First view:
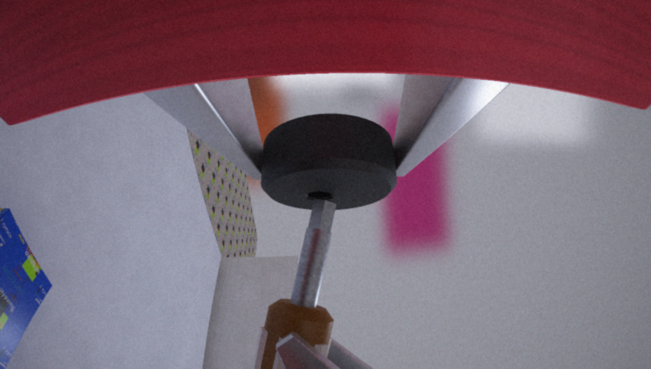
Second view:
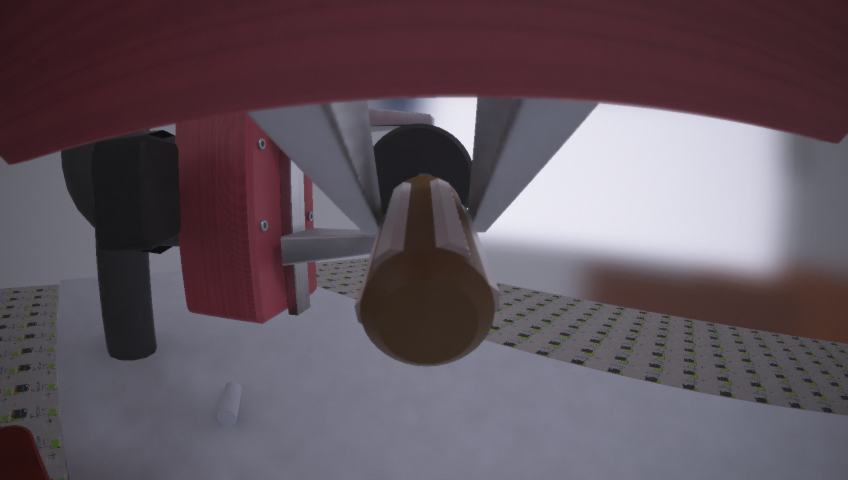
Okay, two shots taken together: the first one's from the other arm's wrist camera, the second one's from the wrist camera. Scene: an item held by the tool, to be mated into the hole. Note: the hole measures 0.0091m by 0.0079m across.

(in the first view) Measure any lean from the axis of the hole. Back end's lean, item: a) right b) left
b

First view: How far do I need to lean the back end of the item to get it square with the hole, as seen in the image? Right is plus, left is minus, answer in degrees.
13°

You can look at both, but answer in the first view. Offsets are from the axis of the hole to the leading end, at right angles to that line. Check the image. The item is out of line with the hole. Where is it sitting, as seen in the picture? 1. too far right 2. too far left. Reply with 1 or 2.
1

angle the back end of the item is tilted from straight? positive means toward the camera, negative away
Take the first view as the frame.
-5°

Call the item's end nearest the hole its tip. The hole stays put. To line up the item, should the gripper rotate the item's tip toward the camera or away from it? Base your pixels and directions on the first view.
Rotate the tip 5° away from the camera.

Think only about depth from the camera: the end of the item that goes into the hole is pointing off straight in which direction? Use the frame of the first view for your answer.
Toward the camera
